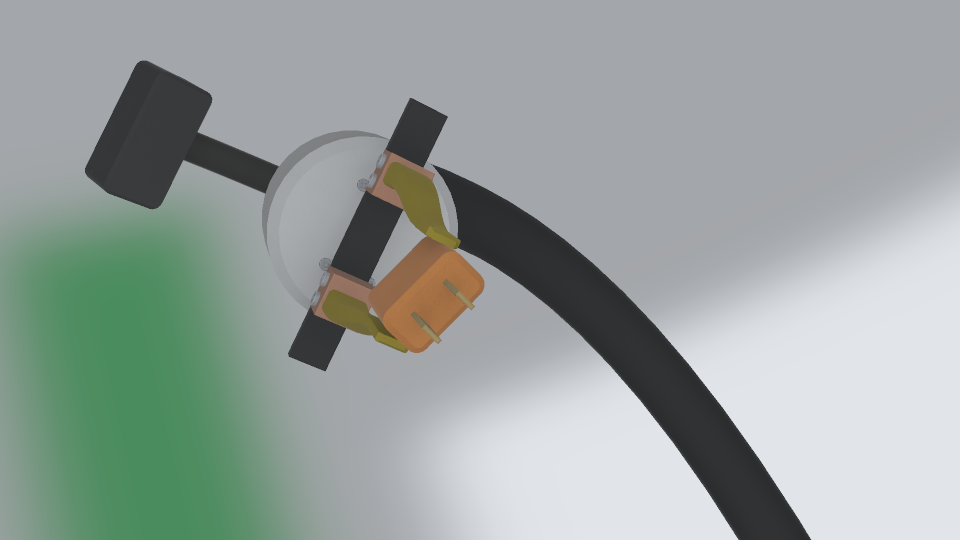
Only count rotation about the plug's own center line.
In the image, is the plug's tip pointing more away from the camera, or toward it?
toward

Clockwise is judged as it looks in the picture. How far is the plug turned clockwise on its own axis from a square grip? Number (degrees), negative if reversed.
+20

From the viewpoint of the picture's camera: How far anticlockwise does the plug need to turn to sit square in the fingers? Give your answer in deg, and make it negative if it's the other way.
+20
